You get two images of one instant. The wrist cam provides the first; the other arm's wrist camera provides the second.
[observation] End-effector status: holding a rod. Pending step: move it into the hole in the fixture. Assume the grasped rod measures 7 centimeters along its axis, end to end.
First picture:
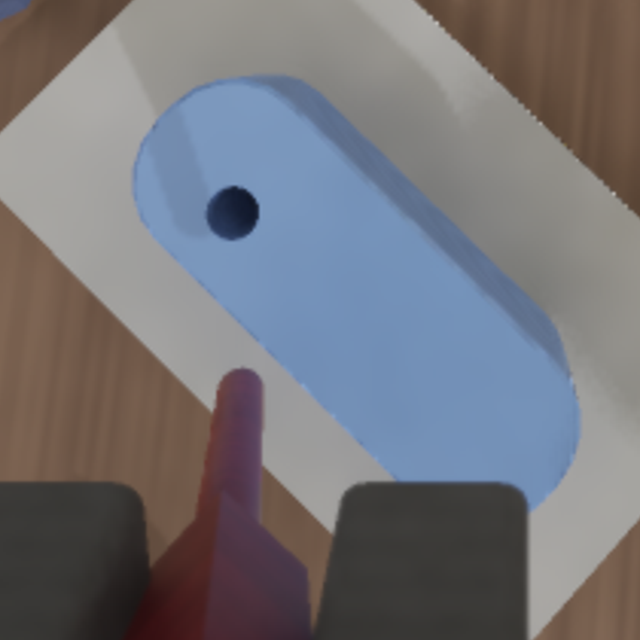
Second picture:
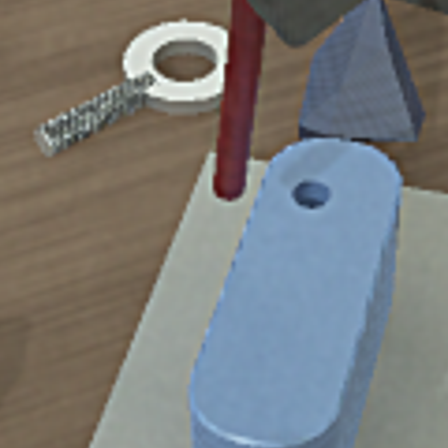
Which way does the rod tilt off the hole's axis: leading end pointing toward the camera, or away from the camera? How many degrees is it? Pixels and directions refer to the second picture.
8.0° away
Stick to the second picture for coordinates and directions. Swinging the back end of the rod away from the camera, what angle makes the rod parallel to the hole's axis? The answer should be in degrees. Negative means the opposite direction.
8.0
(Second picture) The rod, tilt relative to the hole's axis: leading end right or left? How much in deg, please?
5.5° left
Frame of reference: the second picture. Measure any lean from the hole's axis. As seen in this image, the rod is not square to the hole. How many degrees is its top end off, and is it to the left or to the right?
5.5 degrees, to the right
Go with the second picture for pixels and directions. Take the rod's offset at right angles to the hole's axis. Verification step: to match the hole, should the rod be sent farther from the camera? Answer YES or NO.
YES
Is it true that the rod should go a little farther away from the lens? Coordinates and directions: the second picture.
Yes
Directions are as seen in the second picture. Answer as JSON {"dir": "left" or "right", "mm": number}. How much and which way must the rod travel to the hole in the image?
{"dir": "right", "mm": 12}
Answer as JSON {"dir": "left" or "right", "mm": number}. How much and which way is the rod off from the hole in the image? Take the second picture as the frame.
{"dir": "left", "mm": 12}
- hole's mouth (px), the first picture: [232, 213]
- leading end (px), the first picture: [240, 391]
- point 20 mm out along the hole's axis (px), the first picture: [188, 242]
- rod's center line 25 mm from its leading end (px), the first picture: [232, 473]
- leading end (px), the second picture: [228, 187]
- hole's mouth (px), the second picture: [311, 194]
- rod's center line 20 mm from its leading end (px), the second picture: [239, 93]
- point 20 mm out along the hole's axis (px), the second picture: [313, 92]
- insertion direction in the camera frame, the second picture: [-0.03, 0.66, 0.75]
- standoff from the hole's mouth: 12 mm
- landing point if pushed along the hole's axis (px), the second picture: [230, 248]
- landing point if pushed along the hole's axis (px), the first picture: [262, 360]
